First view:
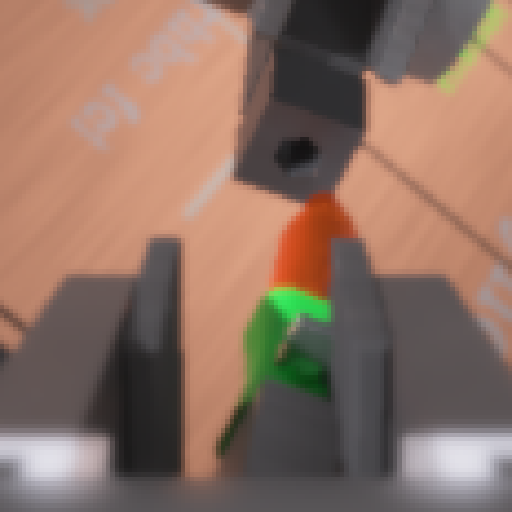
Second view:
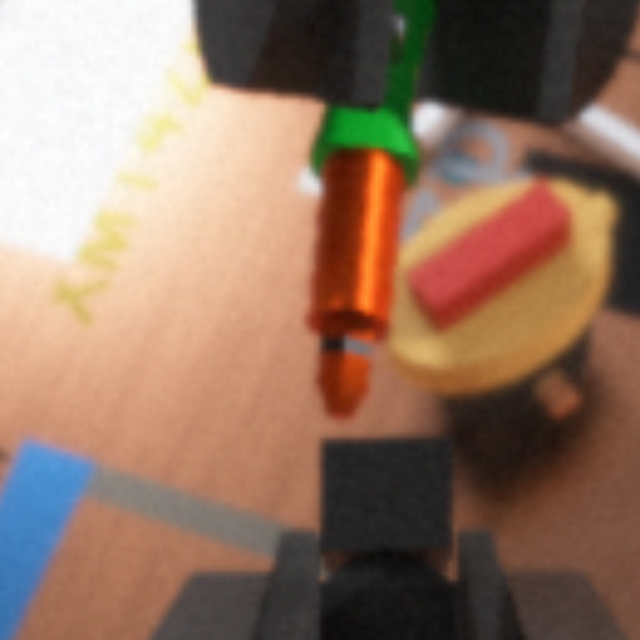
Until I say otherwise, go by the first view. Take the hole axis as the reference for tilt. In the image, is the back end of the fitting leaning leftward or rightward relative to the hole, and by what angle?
Leftward, 5°
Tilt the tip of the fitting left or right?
Left
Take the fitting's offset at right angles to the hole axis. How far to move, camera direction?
1.9 mm toward the camera.
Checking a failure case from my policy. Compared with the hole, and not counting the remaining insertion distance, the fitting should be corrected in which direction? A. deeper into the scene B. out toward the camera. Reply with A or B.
B
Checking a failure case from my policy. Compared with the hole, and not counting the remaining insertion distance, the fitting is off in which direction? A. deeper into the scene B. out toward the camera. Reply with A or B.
A
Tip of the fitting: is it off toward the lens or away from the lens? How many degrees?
Away from the lens, 3°
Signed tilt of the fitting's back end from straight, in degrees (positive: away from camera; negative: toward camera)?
-3°
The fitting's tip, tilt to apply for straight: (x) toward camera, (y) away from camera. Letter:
x
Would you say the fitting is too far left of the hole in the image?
No
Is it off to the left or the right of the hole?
right
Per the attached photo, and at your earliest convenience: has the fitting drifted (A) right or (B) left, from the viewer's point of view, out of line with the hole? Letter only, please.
A
